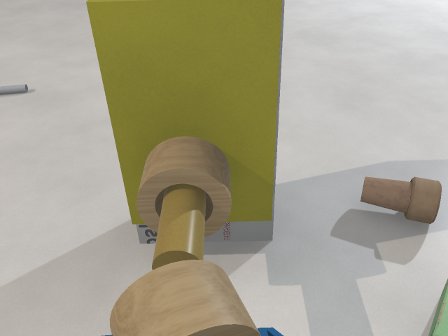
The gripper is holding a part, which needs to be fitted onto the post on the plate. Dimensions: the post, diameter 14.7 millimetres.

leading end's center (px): [172, 305]
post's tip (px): [177, 268]
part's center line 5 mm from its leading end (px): [178, 320]
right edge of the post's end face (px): [202, 270]
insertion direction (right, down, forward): [-0.01, -0.58, 0.81]
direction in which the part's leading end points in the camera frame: [-0.40, -0.54, 0.74]
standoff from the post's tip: 14.6 mm
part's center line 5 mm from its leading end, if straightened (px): [170, 322]
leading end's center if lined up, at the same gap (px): [172, 311]
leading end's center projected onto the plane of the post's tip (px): [177, 262]
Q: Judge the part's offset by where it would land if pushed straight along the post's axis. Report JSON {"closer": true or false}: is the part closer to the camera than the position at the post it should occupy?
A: {"closer": true}
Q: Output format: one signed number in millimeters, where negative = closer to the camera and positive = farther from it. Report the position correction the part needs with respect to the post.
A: 2.5
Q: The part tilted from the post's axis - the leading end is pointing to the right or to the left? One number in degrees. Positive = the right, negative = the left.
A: -23
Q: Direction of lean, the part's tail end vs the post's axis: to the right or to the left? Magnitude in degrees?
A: 23° right
